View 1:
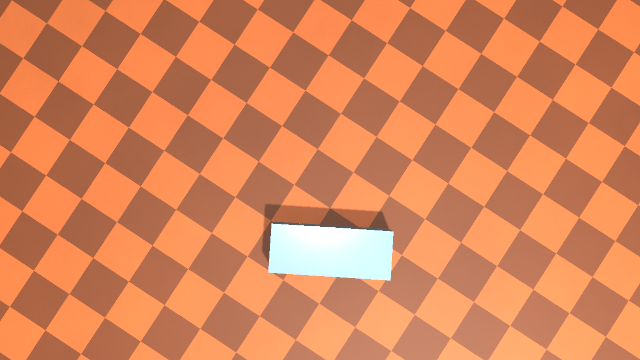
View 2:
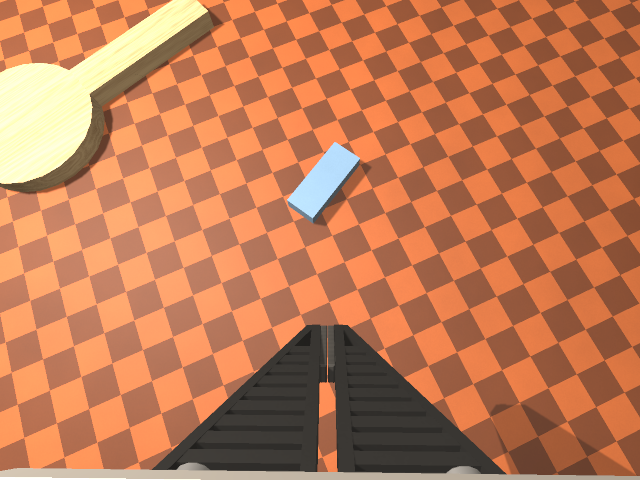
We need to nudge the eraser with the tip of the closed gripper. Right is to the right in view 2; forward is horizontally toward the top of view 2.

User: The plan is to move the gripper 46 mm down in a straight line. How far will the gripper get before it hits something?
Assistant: All the way
